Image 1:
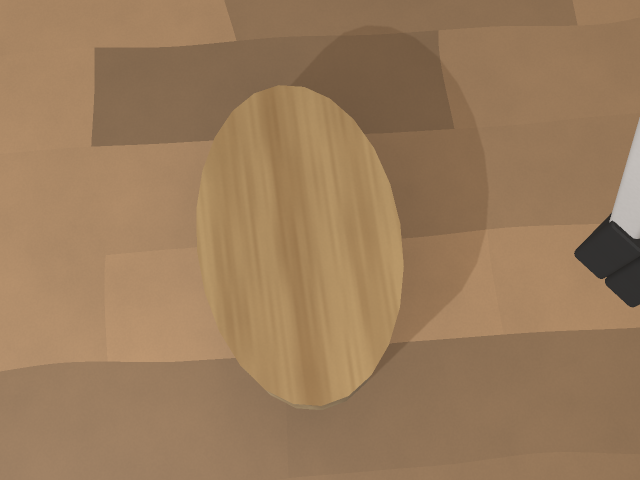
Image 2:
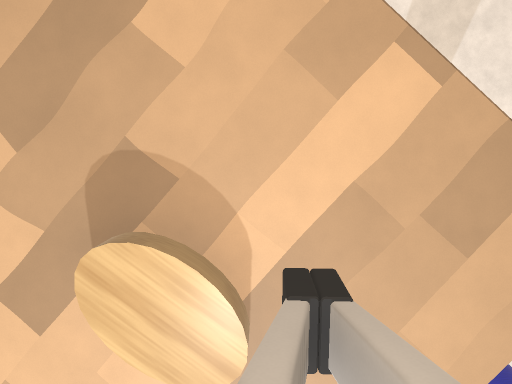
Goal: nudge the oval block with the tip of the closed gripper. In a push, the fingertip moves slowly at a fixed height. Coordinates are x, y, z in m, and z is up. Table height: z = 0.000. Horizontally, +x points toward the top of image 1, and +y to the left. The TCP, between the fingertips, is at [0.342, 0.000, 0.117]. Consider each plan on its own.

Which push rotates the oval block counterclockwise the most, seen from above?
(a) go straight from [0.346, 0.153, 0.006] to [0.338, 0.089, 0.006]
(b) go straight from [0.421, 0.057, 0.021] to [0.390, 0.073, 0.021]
(a)

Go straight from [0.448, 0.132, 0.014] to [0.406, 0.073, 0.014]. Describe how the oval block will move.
It slides, and turns clockwise by about 25° (seen from above).

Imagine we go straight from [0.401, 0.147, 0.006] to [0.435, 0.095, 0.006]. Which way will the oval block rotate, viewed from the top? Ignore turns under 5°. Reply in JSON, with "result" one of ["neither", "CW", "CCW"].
{"result": "CW"}

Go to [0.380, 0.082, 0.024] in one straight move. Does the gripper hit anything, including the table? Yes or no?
Yes

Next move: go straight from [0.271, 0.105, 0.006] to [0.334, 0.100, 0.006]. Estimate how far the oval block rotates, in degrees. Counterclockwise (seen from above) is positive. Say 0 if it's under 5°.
0
